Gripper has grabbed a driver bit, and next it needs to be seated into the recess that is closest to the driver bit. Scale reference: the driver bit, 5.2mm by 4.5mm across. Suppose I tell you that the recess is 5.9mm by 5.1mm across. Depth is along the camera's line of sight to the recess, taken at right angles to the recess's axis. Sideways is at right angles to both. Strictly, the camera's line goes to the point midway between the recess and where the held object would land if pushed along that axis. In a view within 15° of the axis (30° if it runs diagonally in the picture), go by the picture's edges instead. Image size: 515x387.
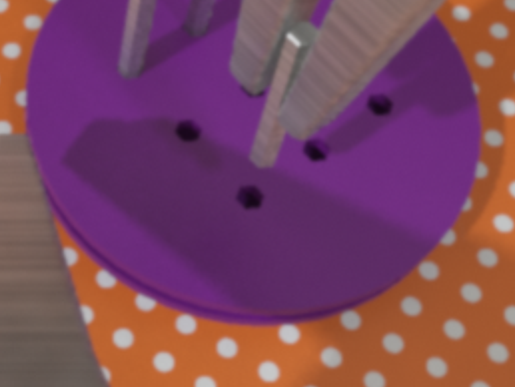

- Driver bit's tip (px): (262, 157)
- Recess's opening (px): (250, 197)
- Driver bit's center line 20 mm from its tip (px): (283, 94)
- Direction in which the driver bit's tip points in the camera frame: [0.03, 0.47, 0.88]
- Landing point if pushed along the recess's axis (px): (242, 200)
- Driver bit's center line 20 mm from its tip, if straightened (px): (289, 99)
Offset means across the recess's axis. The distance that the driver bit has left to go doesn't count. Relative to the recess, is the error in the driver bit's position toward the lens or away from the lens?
Toward the lens
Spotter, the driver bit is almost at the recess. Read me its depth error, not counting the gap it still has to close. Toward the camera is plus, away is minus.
+1.4 mm
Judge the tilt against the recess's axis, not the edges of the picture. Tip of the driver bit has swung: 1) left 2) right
2
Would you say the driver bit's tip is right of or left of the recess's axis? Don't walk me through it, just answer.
Left
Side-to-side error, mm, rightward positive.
-1.0 mm
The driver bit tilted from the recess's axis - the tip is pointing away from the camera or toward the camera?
Toward
